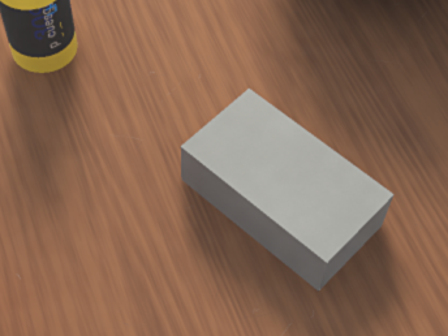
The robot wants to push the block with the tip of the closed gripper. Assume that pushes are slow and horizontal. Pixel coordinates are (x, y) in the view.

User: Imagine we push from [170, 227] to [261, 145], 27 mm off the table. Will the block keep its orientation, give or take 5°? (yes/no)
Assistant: no
